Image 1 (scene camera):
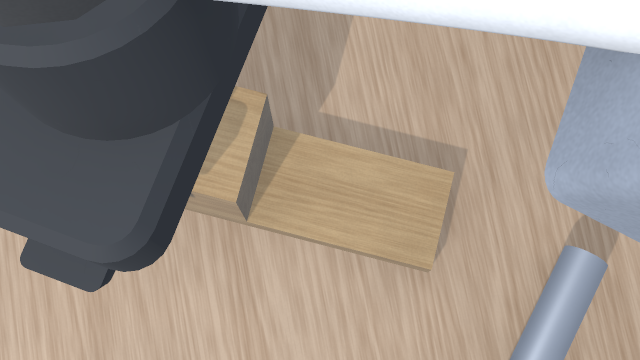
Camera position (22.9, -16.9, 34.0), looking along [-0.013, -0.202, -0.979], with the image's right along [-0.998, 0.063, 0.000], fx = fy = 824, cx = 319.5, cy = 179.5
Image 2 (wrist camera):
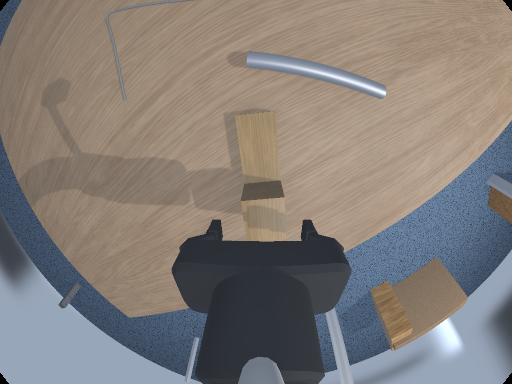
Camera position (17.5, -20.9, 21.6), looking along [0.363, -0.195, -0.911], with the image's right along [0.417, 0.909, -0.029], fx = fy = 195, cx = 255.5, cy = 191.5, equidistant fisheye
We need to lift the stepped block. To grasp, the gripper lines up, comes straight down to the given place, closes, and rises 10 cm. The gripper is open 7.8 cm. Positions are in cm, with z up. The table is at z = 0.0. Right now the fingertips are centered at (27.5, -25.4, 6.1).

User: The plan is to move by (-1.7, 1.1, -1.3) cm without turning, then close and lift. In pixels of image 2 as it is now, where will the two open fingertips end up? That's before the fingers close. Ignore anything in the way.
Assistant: (225, 203) and (304, 204)

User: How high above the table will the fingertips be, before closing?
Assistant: 4.8 cm

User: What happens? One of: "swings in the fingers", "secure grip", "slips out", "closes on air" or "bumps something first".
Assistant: secure grip

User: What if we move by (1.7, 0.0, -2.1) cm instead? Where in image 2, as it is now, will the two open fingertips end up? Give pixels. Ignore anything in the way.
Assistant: (232, 229) and (302, 229)

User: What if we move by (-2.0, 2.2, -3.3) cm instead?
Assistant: (236, 190) and (309, 190)

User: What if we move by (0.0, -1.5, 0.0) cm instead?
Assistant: (209, 232) and (287, 234)

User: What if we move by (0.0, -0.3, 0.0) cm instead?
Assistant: (219, 229) and (298, 230)

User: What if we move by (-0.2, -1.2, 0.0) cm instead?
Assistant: (210, 230) and (289, 231)

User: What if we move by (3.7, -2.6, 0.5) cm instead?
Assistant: (217, 263) and (289, 264)

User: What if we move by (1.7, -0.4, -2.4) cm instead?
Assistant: (230, 228) and (299, 228)

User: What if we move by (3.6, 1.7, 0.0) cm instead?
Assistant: (253, 249) and (325, 247)
